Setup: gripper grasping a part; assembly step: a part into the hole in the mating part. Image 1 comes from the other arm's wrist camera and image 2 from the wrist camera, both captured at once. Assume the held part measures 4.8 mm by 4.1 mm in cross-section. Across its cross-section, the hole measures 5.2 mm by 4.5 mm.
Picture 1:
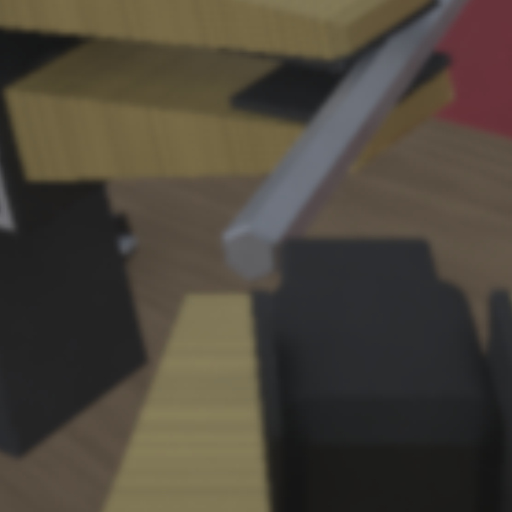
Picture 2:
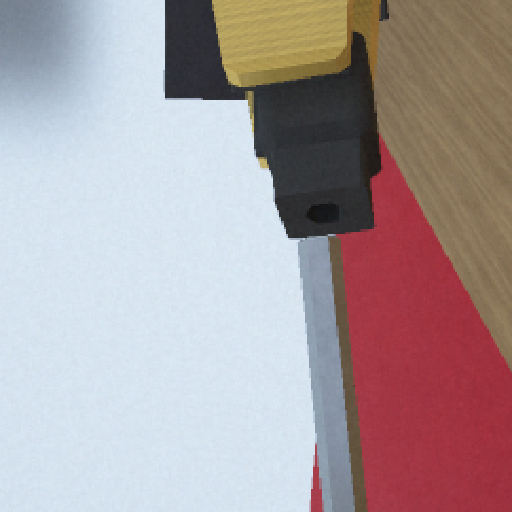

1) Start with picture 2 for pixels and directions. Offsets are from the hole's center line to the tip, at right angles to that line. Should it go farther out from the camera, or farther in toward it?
Farther out from the camera, 7.0 mm.
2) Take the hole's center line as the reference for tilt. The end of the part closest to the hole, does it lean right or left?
It leans left.
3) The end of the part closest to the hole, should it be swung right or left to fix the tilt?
It should be swung right.
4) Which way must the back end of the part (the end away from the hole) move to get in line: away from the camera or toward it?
Toward it
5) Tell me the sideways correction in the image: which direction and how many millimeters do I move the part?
Right, 1.0 mm
